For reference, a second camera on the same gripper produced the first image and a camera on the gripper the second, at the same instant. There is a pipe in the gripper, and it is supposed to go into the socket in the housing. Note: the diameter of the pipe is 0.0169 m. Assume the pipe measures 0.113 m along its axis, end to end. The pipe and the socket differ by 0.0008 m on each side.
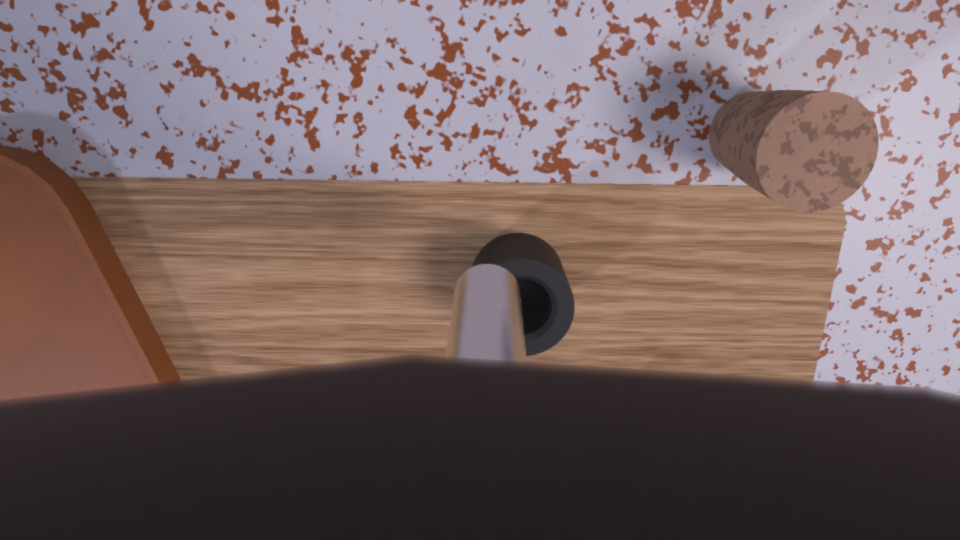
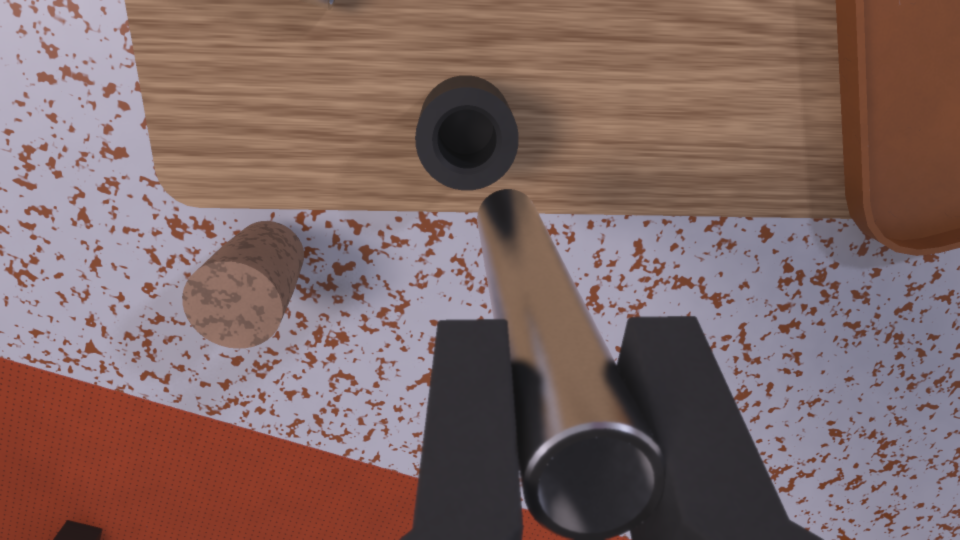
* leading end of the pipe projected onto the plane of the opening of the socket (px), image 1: [486, 260]
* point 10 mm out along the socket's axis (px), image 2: [467, 148]
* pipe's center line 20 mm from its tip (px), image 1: [486, 331]
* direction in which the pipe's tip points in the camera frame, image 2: [-0.05, -0.35, 0.94]
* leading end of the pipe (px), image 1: [487, 294]
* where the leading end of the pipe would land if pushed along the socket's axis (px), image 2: [500, 189]
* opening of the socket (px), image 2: [467, 140]
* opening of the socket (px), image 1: [521, 309]
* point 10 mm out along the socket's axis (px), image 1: [524, 322]
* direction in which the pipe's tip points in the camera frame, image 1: [0.02, -0.38, 0.92]
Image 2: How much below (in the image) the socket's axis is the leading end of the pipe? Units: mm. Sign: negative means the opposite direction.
+15.8
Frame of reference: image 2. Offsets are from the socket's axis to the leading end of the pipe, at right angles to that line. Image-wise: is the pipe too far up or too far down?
Too far down
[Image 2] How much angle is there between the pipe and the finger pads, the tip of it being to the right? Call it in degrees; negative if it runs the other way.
-1.5
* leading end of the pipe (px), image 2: [507, 218]
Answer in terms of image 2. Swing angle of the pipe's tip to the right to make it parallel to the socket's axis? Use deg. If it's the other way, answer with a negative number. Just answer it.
+0.9
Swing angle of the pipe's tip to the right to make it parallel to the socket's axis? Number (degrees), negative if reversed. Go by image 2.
+0.9
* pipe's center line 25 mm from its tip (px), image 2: [516, 246]
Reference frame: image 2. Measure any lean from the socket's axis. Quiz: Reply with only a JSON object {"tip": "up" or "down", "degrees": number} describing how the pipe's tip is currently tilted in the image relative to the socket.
{"tip": "down", "degrees": 3.5}
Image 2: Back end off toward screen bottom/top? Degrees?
Toward screen top, 3.5°
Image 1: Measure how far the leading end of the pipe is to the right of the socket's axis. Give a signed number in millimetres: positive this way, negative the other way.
-9.3
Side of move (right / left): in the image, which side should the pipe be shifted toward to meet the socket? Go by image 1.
Right
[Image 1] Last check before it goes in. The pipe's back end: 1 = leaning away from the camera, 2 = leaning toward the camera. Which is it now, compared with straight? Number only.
1
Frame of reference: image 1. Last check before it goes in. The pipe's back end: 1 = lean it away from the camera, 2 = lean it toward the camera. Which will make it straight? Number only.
2
